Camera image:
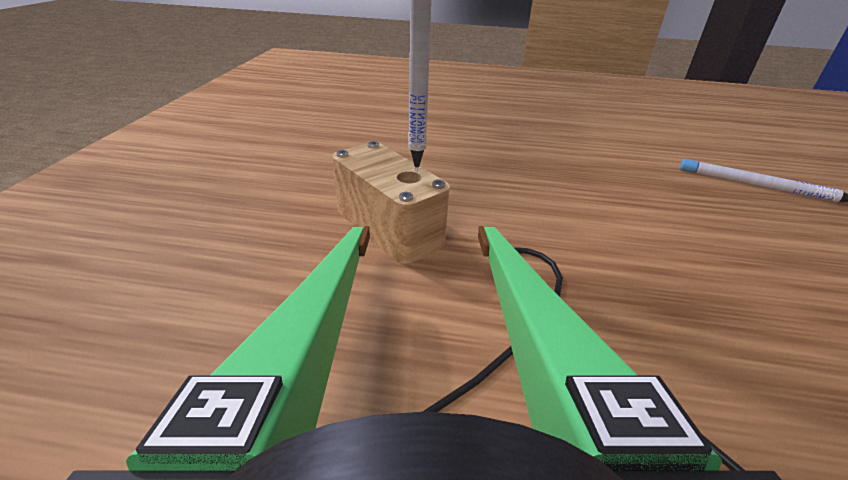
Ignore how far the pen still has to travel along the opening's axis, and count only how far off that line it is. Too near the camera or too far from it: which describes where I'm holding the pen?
Too near the camera.
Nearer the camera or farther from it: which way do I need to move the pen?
Farther from it.
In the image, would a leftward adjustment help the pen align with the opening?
Yes
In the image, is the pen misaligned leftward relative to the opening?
No
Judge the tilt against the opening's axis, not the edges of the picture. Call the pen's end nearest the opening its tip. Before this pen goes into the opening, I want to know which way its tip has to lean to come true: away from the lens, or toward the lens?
Away from the lens
